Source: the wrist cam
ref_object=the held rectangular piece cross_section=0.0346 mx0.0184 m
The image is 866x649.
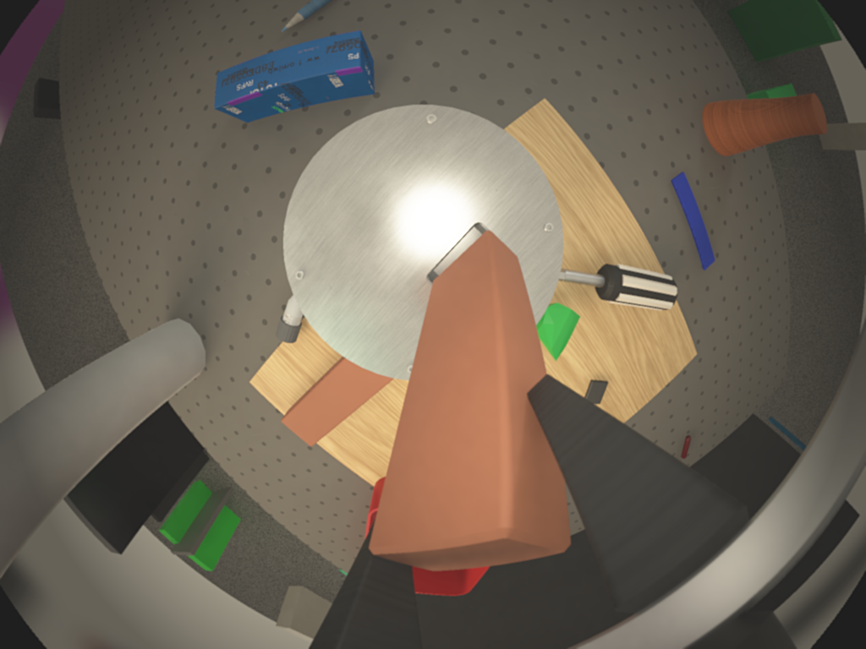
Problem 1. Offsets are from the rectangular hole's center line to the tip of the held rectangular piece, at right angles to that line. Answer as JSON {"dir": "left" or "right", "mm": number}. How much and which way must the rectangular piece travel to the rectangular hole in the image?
{"dir": "left", "mm": 1}
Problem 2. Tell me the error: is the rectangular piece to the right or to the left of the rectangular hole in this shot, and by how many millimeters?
To the right, 1 millimeter
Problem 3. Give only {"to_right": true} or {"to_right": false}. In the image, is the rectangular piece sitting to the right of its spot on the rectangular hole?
{"to_right": true}
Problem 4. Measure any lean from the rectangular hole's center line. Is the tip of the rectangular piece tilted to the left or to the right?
The tip is tilted to the right.
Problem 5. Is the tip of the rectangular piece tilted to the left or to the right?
The tip is tilted to the right.
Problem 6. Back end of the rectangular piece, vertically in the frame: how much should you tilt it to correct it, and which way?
18°, up
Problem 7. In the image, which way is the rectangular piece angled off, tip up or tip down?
Tip up
